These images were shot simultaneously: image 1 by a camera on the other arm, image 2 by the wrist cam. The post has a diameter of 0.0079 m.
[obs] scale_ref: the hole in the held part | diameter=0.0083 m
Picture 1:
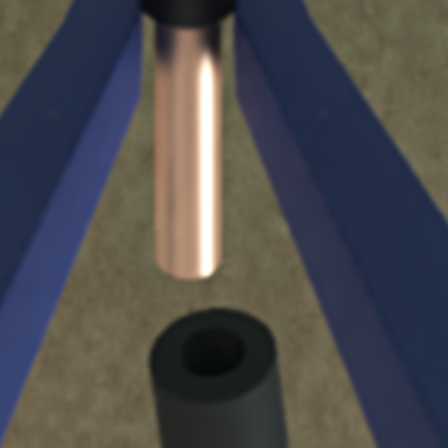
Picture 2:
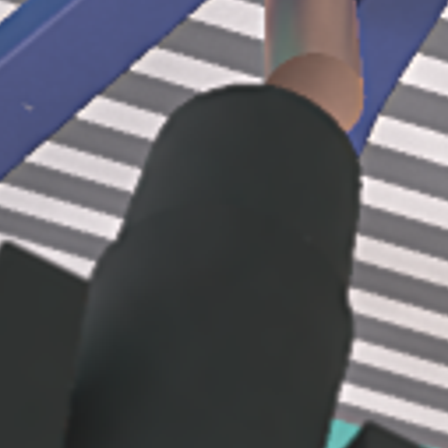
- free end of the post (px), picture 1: (188, 256)
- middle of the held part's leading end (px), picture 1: (212, 352)
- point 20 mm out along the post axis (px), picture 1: (188, 389)
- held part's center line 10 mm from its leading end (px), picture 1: (221, 418)
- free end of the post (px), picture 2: (313, 99)
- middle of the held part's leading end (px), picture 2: (254, 181)
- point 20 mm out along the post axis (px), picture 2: (318, 229)
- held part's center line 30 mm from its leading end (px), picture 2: (198, 400)
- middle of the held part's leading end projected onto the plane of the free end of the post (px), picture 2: (255, 113)
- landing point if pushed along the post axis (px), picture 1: (212, 276)
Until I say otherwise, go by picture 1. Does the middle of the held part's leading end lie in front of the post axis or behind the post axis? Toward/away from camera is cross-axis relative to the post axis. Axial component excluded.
in front
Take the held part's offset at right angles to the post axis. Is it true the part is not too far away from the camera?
Yes
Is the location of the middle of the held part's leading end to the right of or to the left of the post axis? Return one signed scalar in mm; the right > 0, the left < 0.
3
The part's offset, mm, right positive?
3 mm
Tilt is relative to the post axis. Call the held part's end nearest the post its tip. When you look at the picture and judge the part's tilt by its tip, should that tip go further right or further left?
The tip should go further right.
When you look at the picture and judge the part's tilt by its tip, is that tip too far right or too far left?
The tip is too far left.
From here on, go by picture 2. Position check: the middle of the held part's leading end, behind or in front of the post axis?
behind
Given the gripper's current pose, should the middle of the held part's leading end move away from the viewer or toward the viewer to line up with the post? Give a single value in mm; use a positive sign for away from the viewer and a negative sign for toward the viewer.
-1
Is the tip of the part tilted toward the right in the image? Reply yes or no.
yes
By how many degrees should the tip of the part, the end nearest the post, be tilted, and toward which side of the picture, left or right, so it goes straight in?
6° to the left
